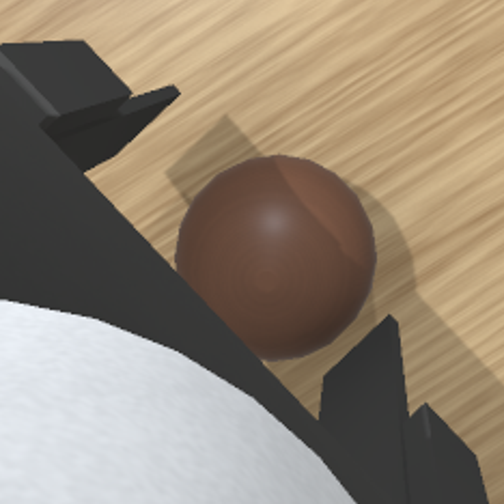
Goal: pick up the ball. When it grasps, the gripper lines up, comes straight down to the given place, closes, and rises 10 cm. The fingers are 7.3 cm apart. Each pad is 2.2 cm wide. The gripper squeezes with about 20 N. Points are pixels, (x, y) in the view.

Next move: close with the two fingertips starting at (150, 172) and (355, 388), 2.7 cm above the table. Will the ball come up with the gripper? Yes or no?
Yes
